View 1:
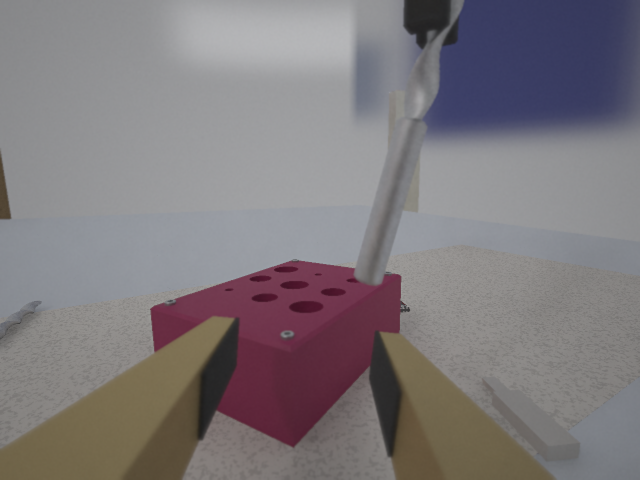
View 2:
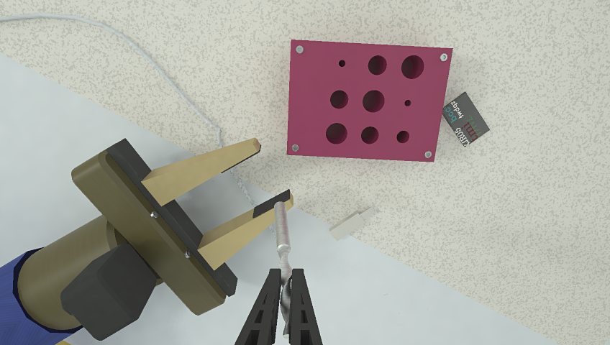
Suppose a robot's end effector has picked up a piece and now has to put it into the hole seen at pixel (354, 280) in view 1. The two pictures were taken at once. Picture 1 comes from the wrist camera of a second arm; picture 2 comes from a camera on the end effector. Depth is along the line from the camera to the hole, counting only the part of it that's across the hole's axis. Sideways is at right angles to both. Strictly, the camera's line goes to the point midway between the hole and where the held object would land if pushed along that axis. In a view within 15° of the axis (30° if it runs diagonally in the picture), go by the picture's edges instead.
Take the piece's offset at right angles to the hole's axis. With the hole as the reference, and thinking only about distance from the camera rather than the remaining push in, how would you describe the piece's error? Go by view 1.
Closer to the camera than the target

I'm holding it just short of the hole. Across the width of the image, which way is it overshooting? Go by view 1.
To the right.

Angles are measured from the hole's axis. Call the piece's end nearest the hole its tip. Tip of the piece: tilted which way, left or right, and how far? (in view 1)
15° to the left

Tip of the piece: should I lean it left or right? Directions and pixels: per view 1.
Right.

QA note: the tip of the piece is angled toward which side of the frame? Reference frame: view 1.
Left
